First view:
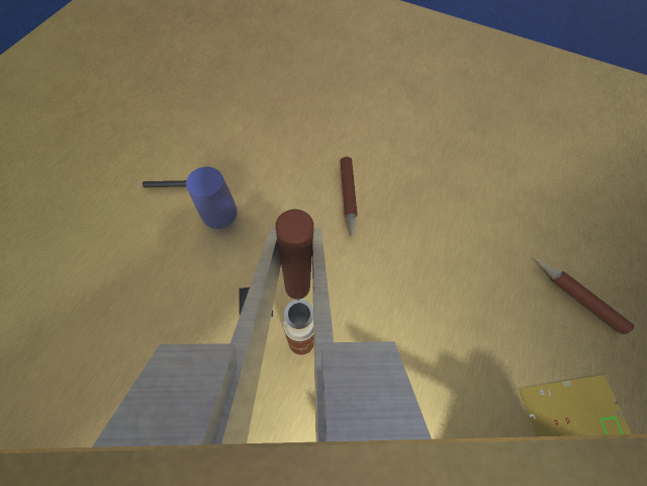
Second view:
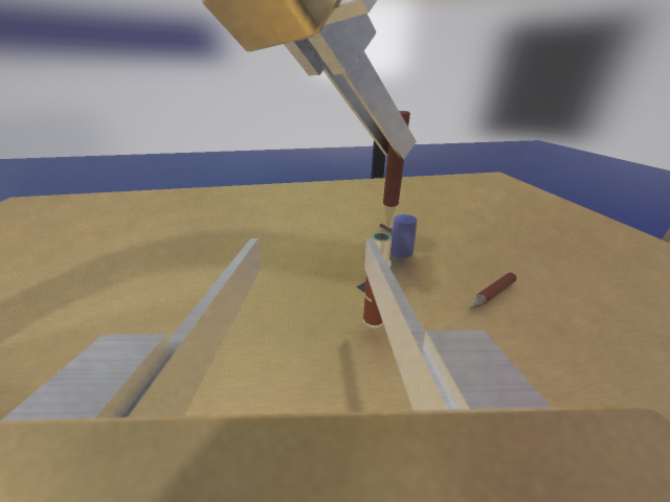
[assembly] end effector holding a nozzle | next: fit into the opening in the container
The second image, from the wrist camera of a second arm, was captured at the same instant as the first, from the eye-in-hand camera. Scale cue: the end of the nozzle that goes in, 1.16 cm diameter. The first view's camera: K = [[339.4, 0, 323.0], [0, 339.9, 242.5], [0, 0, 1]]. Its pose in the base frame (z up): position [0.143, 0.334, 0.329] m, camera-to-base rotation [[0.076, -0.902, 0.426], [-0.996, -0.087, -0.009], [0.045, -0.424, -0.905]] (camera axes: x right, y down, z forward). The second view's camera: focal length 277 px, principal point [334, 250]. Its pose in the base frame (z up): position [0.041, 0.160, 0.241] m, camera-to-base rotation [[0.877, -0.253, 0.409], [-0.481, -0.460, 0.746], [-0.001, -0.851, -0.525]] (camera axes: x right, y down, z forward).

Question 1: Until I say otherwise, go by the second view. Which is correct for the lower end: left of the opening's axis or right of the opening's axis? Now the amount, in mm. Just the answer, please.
Right, 5.0 mm
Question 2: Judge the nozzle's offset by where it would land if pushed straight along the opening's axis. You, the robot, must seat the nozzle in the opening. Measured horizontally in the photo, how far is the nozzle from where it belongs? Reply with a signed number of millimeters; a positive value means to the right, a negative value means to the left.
+5.0 mm
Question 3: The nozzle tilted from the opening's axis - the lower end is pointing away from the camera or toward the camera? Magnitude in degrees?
Away, 1°
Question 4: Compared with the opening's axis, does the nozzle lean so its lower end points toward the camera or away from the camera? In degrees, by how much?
Away, 1°
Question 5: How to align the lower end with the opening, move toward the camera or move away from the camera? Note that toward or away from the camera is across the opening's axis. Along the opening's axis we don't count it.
Toward
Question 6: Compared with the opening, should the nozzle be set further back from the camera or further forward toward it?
Further forward
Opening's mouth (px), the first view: [299, 313]
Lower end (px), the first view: [298, 299]
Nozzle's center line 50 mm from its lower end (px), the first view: [296, 272]
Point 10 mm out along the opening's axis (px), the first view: [298, 309]
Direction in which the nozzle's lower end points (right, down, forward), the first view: [-0.06, 0.42, 0.91]
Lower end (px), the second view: [387, 228]
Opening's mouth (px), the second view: [381, 236]
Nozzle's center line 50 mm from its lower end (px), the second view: [393, 177]
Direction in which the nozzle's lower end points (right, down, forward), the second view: [0.00, 0.84, 0.54]
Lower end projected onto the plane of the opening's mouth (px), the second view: [387, 234]
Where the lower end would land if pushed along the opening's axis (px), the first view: [298, 301]
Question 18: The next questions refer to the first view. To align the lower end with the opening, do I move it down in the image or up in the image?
Down
